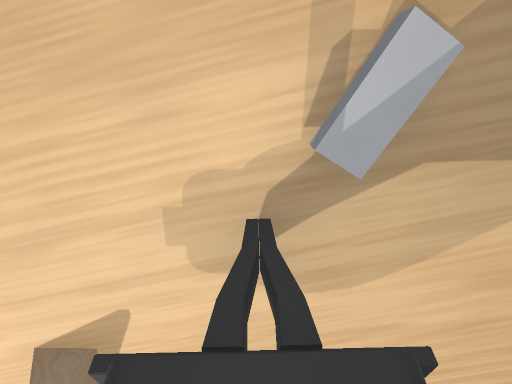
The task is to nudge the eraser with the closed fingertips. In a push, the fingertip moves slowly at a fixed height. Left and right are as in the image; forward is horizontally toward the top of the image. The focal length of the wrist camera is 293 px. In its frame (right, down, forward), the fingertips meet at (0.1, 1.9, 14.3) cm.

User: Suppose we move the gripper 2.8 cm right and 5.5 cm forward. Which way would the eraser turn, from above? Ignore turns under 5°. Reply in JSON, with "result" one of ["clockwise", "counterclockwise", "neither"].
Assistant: {"result": "clockwise"}

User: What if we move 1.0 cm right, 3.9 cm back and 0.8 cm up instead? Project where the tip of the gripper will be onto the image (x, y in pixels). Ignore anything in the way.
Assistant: (277, 308)

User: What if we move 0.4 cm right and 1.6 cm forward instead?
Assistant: (267, 201)
